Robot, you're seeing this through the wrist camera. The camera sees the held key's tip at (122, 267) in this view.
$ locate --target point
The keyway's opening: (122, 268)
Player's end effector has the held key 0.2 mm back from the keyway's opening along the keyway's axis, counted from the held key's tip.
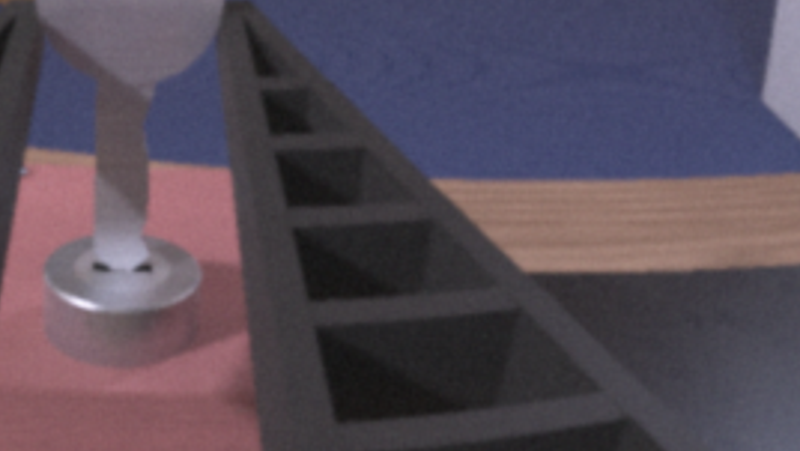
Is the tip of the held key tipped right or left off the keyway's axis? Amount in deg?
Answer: 0°
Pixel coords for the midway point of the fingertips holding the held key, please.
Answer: (130, 23)
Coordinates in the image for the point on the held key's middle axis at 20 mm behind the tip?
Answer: (125, 153)
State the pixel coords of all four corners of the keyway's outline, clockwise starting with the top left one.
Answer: (93, 263), (151, 265), (151, 272), (92, 270)
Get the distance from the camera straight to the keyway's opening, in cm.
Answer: 16.8 cm
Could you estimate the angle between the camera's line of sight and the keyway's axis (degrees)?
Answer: 59
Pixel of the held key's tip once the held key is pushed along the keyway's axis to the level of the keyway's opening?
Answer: (122, 268)
